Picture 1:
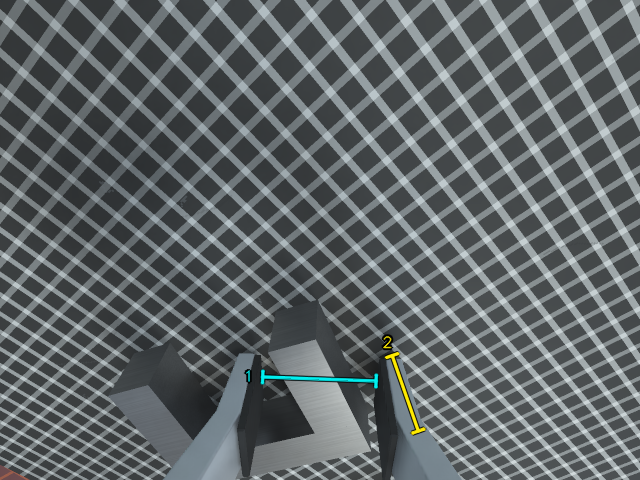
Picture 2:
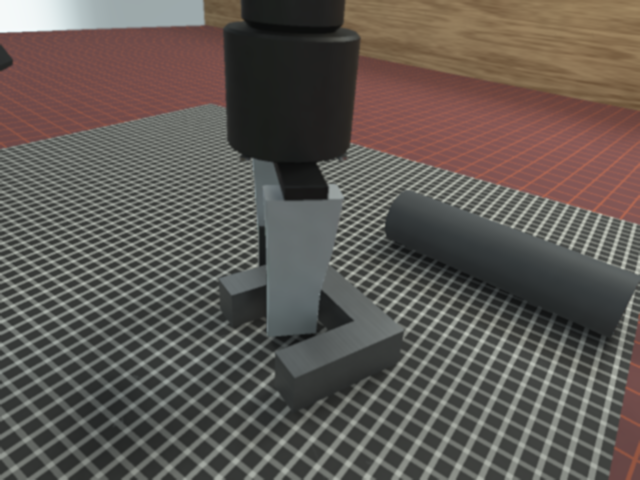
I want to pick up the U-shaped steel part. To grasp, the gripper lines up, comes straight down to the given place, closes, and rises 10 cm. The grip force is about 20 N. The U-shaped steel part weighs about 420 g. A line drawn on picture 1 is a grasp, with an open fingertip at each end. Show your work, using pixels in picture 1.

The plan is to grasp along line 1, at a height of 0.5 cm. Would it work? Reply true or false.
Open fingertips: (262, 376) and (376, 381)
Way in: clear.
The fingers overlap it by 1.6 cm from their tips.
Width at the pads: 2.6 cm
Once gripped, the pads press on it head-on.
Weight: about 420 g
Center of mass: (256, 410), 3.0 cm horizontally from the middle of where it's gripped
The pads can hold that.
Answer: true
